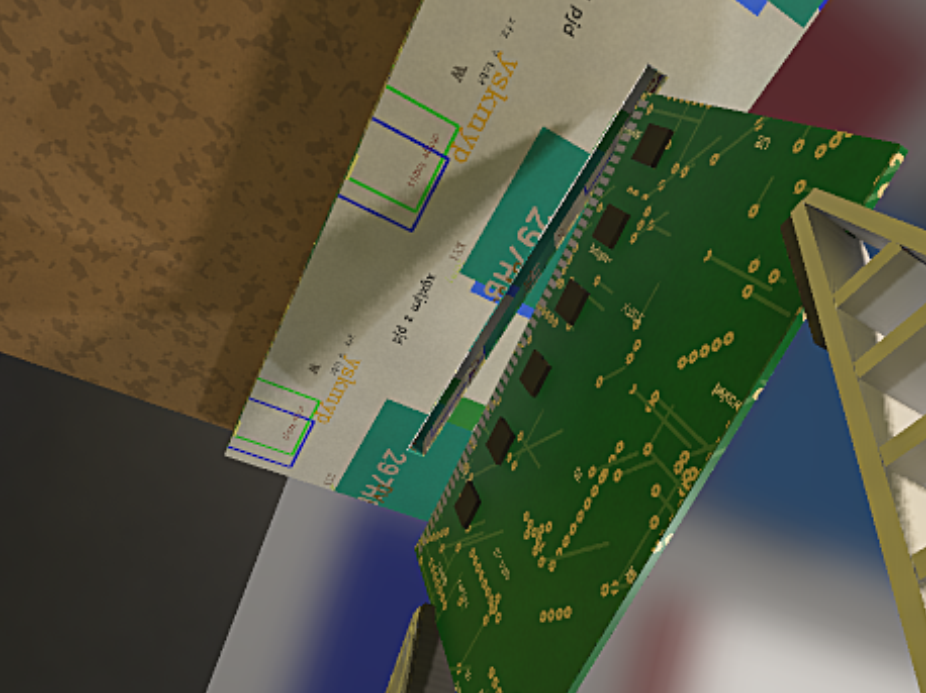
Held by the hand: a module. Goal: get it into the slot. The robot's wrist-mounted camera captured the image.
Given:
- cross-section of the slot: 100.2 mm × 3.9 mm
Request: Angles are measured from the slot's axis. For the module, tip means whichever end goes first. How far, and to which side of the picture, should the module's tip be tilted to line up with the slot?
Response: 15° to the right
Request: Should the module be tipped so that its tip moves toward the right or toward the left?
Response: Its tip should move toward the right.
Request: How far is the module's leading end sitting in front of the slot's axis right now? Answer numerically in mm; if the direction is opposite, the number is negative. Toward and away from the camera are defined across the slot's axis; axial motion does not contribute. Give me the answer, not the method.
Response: +0.1
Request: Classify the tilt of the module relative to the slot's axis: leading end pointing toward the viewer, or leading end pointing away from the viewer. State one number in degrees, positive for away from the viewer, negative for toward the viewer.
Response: +11
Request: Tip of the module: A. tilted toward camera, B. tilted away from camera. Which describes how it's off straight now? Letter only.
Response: B
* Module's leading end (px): (521, 342)
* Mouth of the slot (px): (516, 293)
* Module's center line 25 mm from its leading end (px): (564, 397)
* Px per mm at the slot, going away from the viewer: 4.2
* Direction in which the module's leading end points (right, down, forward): [-0.33, -0.46, 0.83]
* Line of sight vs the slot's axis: 30°
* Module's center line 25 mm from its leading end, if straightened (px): (529, 427)
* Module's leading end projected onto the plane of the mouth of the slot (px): (517, 292)
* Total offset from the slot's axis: 0.1 mm
